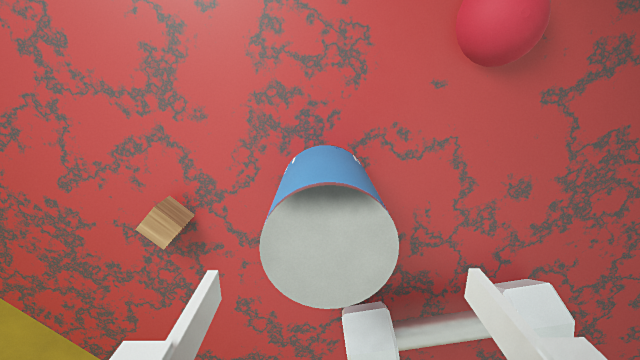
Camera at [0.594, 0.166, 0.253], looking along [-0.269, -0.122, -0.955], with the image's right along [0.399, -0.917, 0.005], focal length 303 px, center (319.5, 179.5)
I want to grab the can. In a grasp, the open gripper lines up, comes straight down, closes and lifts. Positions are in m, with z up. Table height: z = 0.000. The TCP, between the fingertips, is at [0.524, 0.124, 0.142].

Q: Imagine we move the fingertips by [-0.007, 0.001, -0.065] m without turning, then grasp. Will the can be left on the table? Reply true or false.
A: false

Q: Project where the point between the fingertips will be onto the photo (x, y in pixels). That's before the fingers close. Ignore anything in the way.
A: [328, 228]

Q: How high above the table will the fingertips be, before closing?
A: 0.077 m
